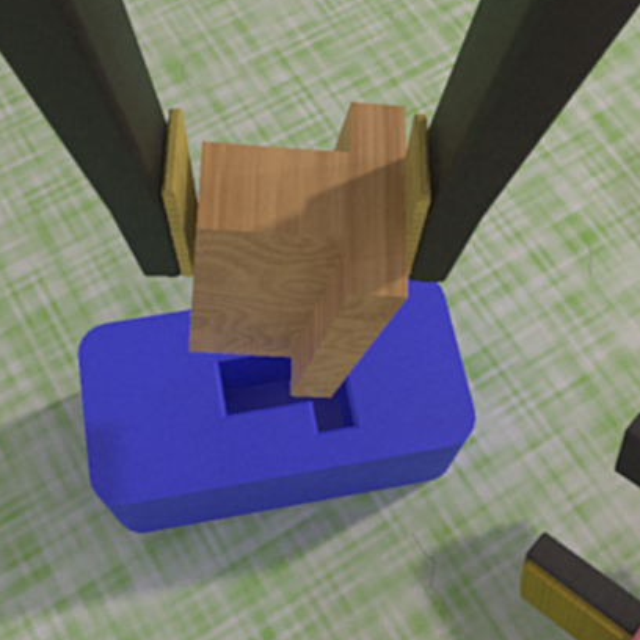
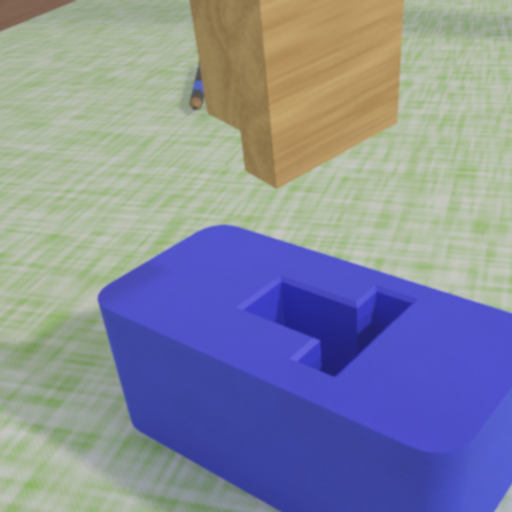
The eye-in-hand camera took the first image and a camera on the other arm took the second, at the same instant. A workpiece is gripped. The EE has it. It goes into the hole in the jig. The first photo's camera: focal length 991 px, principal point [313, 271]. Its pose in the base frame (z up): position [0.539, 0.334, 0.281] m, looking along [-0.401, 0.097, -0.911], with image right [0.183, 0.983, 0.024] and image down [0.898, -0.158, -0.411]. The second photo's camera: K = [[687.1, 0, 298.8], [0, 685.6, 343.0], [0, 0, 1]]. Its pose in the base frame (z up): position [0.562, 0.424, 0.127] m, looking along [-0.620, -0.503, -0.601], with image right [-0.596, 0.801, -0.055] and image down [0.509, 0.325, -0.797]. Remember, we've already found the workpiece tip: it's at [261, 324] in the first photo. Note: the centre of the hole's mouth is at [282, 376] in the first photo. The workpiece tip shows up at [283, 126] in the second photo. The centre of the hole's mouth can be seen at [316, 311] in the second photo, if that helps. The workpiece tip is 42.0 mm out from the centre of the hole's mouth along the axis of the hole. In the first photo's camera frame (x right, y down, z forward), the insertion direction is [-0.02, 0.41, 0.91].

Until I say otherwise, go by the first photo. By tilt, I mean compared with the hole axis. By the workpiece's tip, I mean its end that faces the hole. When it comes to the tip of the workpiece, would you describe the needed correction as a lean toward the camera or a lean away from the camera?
Toward
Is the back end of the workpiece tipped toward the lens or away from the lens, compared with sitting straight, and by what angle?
Toward the lens, 6°
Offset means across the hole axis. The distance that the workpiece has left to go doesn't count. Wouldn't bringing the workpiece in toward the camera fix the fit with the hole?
No
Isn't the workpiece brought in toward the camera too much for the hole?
Yes
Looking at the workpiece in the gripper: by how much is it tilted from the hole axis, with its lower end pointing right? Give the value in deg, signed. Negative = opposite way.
-6
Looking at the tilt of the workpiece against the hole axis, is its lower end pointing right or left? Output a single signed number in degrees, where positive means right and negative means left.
-6
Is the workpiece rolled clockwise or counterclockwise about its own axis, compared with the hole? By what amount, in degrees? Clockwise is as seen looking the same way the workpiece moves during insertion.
clockwise, 11°
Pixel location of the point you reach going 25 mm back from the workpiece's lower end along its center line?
[272, 290]
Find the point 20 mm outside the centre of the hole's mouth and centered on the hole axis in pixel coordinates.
[281, 350]
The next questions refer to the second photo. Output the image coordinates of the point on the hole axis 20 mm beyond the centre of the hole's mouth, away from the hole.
[312, 232]
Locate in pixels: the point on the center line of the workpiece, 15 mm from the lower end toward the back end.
[277, 46]
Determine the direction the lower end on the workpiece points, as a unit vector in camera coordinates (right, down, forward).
[0.05, 0.70, 0.71]
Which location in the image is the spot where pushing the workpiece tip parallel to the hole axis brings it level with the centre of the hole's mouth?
[296, 308]
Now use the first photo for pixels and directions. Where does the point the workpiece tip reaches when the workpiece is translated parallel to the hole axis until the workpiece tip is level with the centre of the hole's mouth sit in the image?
[265, 384]
